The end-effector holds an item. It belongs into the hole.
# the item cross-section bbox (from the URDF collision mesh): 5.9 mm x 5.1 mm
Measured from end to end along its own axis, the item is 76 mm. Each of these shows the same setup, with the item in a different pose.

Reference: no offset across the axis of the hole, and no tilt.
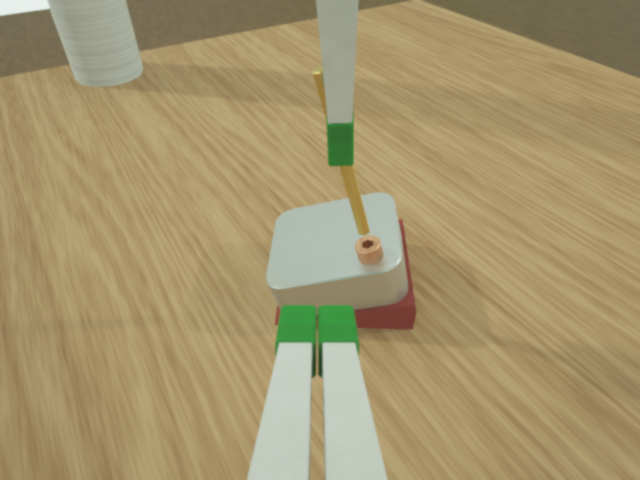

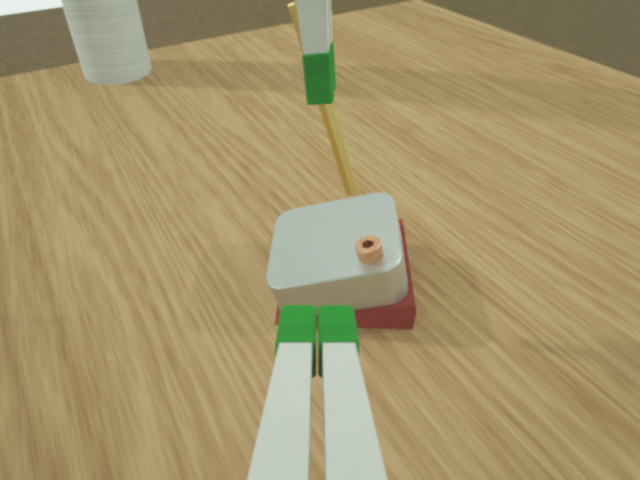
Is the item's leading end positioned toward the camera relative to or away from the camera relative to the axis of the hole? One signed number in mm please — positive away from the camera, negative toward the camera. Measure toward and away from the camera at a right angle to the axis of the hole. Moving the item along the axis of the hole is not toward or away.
3.0

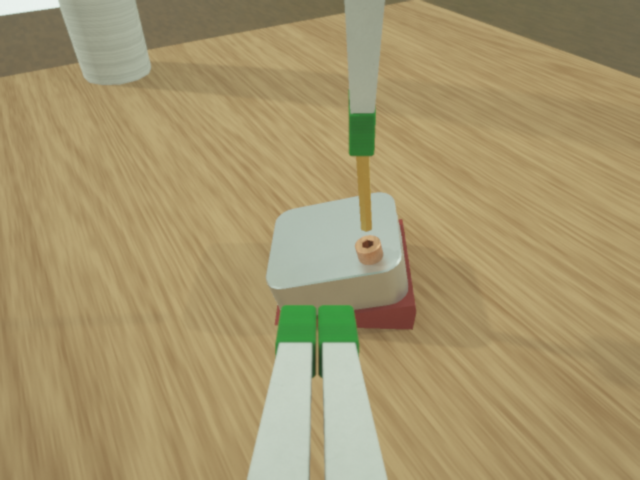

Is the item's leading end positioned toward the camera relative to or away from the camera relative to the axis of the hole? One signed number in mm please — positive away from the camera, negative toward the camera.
1.6
